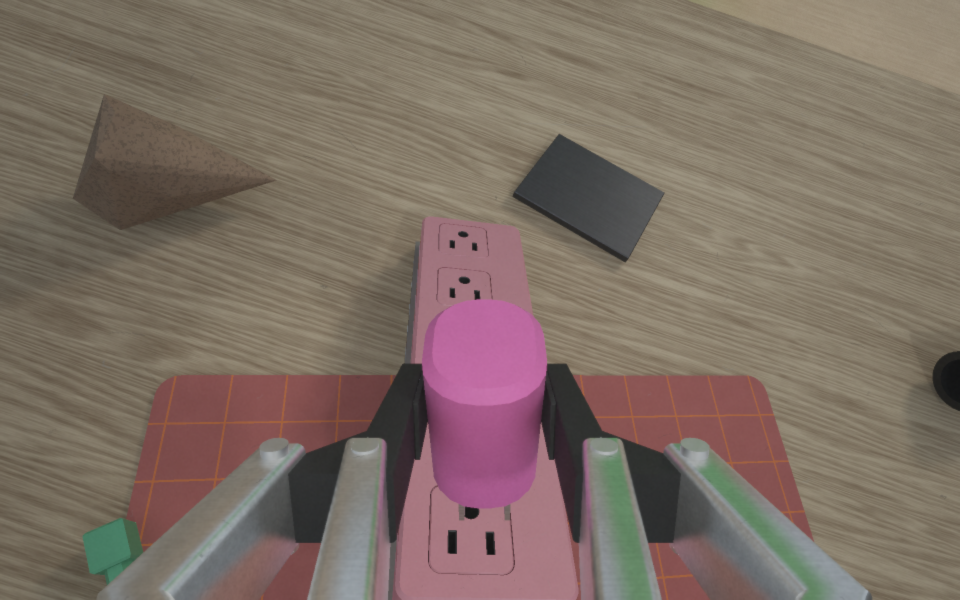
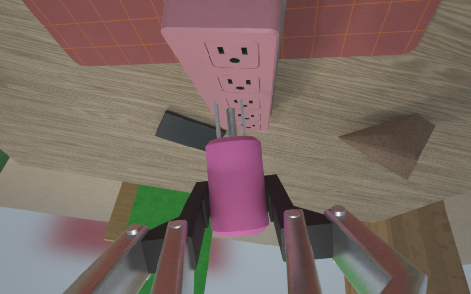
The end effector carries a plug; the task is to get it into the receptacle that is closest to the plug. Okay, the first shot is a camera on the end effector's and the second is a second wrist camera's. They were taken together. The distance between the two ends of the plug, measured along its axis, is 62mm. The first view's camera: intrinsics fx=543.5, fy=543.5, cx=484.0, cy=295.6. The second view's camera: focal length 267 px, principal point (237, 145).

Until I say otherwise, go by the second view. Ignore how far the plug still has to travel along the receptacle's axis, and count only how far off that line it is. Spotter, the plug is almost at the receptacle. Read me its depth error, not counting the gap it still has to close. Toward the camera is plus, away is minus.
+5 mm

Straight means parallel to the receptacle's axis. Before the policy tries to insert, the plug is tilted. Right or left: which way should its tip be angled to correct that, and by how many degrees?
Right, 9.6 degrees
